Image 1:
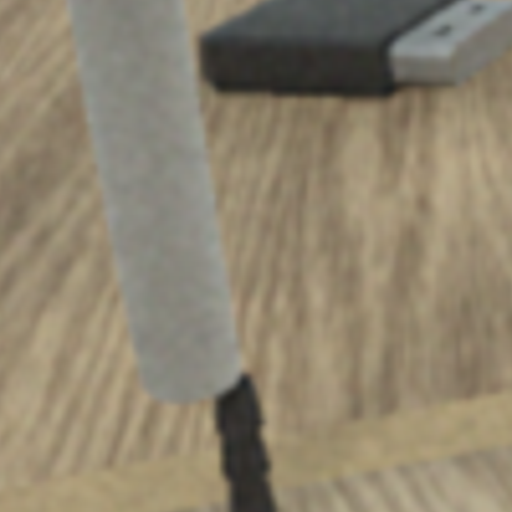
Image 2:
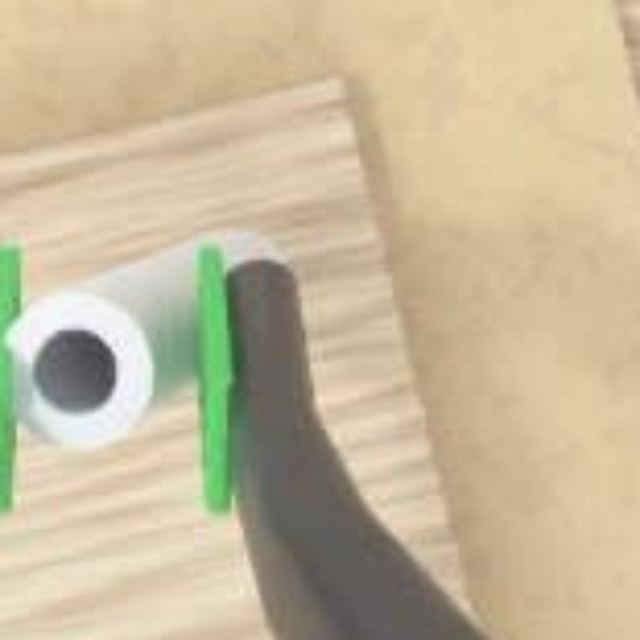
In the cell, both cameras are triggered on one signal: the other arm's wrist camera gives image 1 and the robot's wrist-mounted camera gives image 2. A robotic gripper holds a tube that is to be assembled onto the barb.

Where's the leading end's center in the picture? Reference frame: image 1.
(191, 377)
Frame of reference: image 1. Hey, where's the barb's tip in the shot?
(233, 380)
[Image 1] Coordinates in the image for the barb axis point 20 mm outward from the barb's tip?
(199, 144)
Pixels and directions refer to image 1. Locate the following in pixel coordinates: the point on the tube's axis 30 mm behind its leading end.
(129, 29)
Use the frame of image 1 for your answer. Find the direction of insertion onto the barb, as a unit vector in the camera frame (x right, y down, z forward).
[0.06, 0.89, 0.45]
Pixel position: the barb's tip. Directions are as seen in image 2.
(233, 331)
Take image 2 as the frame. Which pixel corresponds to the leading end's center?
(233, 286)
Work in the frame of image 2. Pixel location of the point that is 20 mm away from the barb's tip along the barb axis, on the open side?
(221, 365)
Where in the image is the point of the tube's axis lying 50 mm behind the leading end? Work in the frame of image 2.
(84, 366)
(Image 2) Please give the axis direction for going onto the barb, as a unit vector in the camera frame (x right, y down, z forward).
[0.10, 0.00, 0.99]
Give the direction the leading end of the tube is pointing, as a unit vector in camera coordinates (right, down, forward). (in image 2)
[0.22, 0.01, 0.98]
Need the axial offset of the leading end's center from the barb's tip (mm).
0.6 mm
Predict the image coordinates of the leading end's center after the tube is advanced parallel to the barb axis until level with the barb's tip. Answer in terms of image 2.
(234, 285)
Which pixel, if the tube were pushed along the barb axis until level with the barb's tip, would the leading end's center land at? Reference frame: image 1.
(192, 384)
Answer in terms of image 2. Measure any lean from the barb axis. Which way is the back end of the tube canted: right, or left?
It's canted left.
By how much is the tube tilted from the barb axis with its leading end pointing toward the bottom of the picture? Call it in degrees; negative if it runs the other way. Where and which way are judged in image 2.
0
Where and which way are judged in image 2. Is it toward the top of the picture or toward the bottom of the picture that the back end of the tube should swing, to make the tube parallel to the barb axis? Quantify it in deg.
0°
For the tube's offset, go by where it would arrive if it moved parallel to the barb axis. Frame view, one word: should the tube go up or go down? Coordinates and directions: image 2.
down
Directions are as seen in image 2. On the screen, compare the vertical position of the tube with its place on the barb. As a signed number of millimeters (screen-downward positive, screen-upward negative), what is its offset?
-3.3 mm
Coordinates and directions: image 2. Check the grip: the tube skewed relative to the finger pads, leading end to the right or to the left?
Right
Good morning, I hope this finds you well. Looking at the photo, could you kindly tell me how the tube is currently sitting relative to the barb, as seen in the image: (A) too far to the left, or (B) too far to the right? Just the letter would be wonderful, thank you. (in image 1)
A
